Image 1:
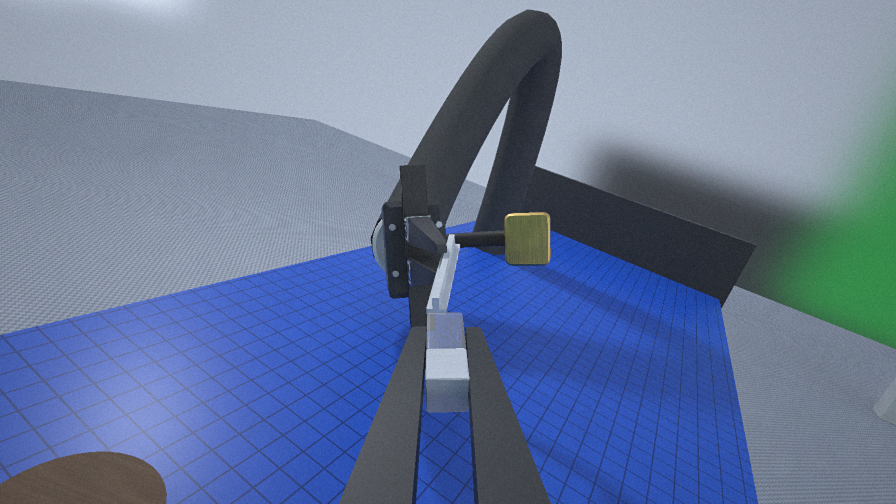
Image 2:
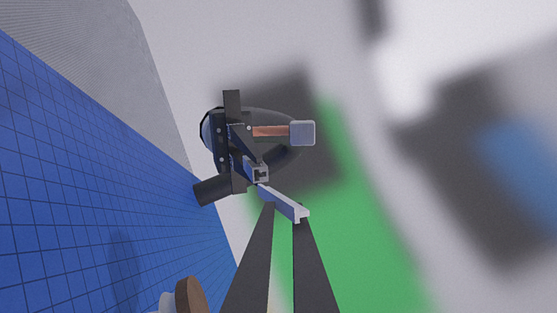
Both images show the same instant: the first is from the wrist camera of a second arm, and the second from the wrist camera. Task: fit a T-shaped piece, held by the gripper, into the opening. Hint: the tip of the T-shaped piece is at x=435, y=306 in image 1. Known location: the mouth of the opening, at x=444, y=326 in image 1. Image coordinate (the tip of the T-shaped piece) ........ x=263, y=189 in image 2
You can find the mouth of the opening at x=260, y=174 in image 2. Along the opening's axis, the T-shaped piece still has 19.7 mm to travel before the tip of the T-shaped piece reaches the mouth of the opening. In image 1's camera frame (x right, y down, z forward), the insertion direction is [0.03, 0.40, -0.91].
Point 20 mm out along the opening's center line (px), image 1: x=443, y=299
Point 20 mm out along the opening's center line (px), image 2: x=267, y=184
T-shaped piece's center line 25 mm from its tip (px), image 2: x=276, y=197
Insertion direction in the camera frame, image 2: [-0.31, -0.25, 0.92]
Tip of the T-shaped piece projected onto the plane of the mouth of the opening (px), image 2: x=256, y=179
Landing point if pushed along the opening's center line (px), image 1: x=435, y=334
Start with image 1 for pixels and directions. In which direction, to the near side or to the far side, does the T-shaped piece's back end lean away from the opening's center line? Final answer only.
Near side
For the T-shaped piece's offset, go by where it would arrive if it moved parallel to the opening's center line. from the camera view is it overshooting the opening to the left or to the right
to the left
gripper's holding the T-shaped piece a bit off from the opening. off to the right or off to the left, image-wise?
to the left
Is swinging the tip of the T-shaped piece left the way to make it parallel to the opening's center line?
No
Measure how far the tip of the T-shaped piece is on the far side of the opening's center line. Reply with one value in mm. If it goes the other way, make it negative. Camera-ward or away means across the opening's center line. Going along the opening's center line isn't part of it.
3.0
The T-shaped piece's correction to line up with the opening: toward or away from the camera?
Toward
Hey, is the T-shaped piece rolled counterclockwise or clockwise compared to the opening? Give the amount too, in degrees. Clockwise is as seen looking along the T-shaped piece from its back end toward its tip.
2° clockwise
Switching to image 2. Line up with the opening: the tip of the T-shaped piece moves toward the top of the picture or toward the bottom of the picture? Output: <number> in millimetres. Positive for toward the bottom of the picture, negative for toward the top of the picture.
-3.3
